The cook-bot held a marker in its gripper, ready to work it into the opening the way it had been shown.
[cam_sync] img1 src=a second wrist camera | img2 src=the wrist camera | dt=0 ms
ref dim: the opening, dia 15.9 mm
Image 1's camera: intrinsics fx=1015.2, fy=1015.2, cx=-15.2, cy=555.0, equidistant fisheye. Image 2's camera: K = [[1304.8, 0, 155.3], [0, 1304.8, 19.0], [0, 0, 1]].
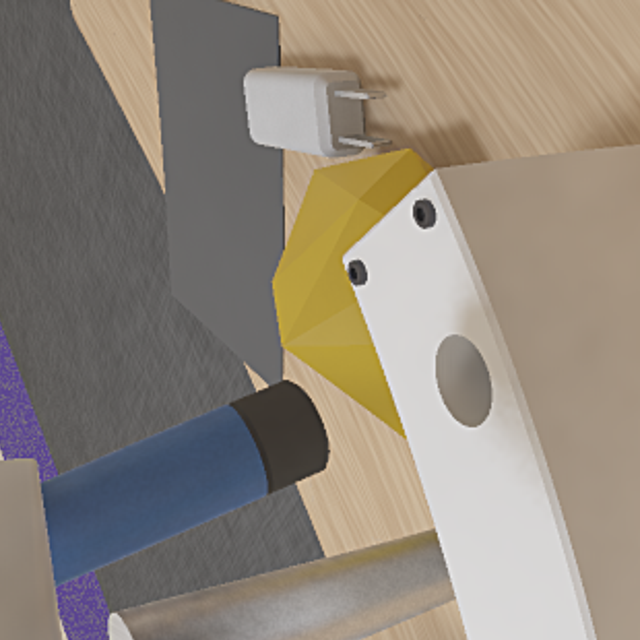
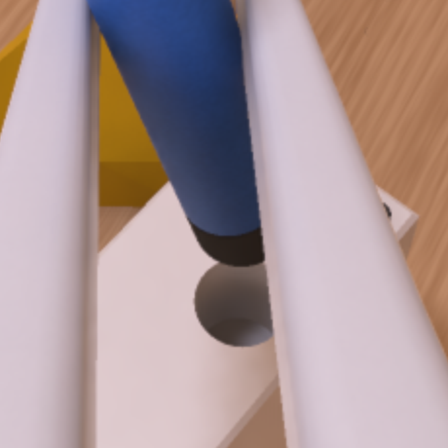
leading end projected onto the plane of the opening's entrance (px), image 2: x=241, y=302
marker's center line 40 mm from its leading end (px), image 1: x=73, y=524
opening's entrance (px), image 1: x=462, y=381
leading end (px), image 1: x=308, y=423
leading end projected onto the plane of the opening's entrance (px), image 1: x=463, y=381
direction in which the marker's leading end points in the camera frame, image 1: [0.92, -0.39, -0.02]
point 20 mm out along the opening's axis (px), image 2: x=243, y=251
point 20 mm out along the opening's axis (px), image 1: x=365, y=407
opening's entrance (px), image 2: x=241, y=301
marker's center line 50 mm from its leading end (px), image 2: x=173, y=35
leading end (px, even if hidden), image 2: x=245, y=222
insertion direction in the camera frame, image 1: [0.95, -0.27, 0.12]
